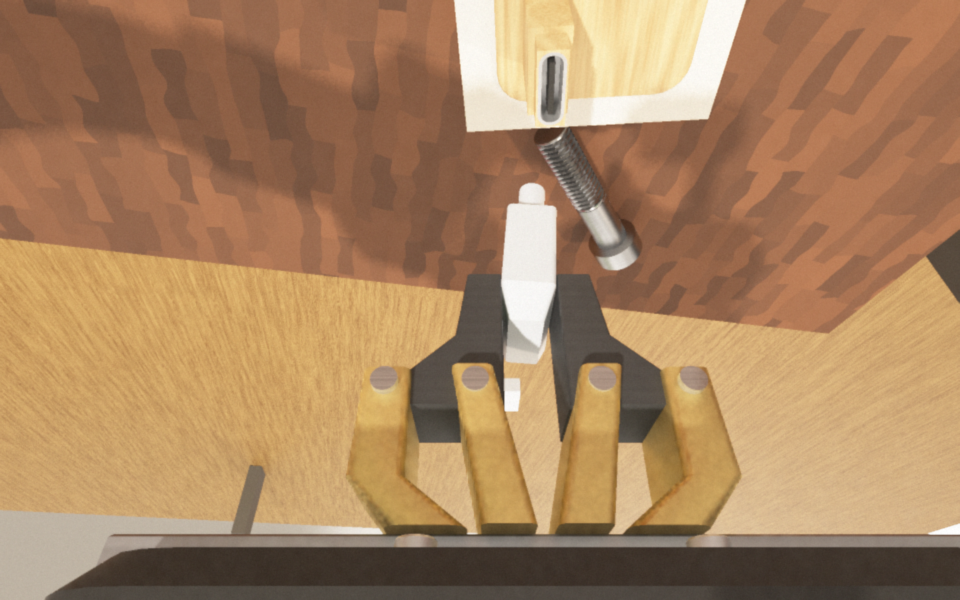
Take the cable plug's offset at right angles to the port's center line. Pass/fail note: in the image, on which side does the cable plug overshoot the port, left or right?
Left
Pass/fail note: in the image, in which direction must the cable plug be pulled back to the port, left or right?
Right
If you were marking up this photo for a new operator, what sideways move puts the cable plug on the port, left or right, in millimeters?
Right, 10 mm
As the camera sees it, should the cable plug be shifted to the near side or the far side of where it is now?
the near side
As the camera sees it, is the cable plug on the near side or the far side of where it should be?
the far side
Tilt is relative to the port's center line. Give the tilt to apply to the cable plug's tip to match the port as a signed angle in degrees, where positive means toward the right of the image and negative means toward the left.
-5°
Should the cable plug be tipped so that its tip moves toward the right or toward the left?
Its tip should move toward the left.
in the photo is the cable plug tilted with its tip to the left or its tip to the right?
right
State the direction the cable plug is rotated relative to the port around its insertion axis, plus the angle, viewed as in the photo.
clockwise, 4°
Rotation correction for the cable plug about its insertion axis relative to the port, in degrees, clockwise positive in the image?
-4
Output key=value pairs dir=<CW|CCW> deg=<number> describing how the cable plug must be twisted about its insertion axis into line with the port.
dir=CCW deg=4
